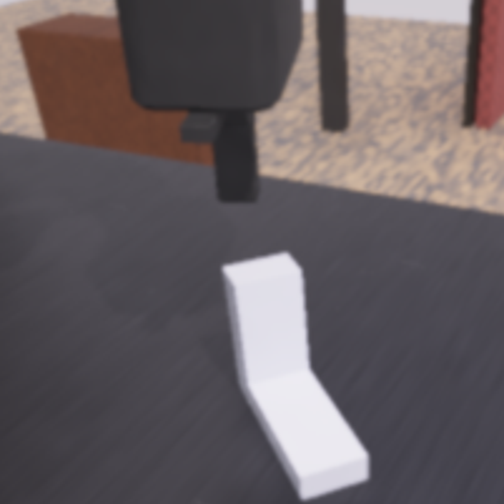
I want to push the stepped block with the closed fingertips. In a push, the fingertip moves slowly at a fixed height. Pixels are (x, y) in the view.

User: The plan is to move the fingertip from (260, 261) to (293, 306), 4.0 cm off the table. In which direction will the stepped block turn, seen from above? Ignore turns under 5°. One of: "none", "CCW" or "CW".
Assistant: CW
